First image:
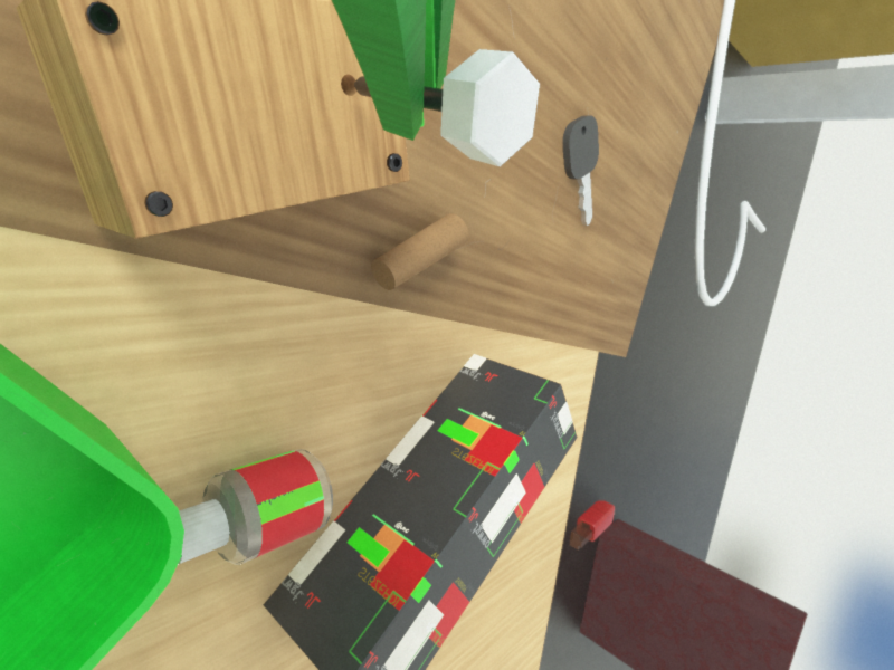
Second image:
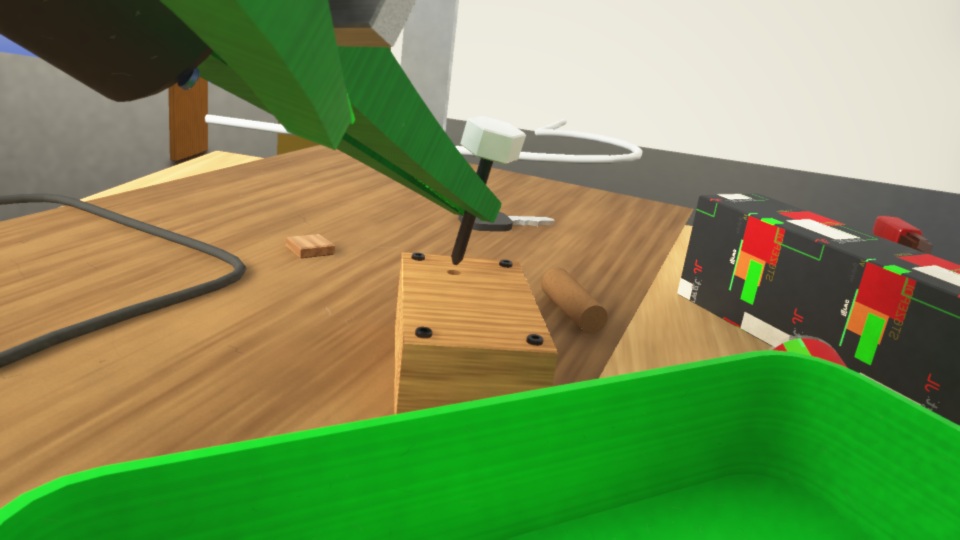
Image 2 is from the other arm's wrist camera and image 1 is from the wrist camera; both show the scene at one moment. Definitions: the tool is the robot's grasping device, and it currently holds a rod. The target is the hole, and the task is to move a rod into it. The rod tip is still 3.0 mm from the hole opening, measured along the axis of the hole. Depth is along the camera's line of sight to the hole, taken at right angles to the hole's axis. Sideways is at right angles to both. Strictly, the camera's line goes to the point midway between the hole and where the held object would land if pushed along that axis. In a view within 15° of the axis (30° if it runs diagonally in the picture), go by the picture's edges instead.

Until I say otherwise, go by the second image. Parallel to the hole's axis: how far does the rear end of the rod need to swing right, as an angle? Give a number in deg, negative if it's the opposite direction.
-9.6
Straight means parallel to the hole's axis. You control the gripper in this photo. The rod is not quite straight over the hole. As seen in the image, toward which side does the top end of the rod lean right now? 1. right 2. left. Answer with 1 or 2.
1
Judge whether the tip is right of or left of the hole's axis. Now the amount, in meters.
right, 0.0001 m
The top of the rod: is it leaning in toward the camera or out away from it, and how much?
In toward the camera, 4.2 degrees
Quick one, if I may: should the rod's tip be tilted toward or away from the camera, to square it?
Toward
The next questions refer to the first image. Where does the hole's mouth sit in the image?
(349,85)
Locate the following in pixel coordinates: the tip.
(357,84)
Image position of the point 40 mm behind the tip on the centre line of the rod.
(477,107)
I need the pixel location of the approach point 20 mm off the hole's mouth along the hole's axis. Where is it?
(406,78)
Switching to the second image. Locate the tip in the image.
(455,264)
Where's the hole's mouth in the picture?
(453,272)
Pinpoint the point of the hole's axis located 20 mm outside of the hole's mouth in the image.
(460,214)
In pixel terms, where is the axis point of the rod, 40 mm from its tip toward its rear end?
(490,149)
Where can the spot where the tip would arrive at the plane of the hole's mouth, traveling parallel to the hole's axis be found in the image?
(454,272)
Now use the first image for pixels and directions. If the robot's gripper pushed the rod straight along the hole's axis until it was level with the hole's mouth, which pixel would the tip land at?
(349,85)
